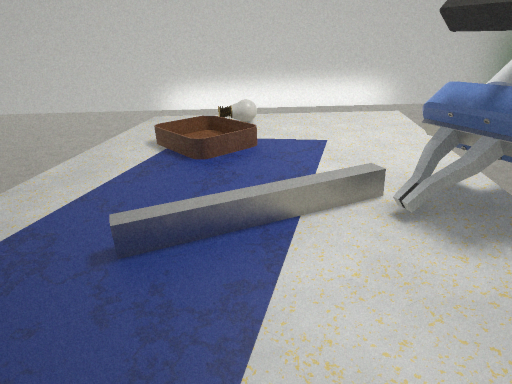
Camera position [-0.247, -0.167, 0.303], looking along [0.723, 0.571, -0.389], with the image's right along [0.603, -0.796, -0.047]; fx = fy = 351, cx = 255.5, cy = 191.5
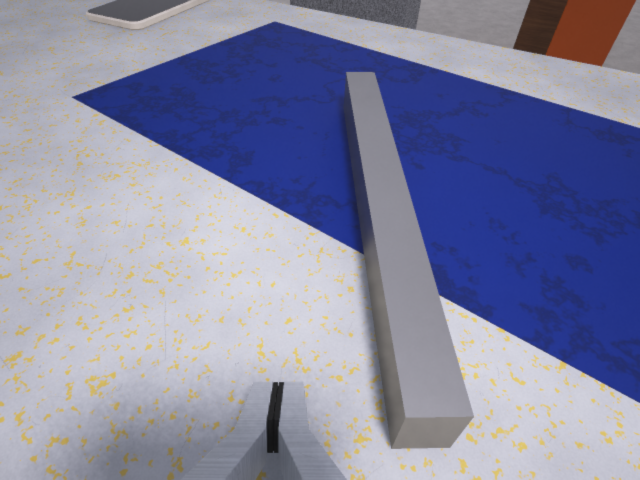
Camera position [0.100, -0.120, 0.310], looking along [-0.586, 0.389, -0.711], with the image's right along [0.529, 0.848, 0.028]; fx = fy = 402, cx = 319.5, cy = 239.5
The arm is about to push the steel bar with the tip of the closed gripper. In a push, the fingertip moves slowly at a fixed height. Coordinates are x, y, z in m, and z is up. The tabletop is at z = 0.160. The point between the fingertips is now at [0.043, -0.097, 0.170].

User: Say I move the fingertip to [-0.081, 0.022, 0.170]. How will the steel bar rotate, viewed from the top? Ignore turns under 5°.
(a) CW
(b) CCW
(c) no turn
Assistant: c

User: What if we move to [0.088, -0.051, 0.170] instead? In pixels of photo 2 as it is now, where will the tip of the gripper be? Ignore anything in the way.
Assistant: [467, 440]
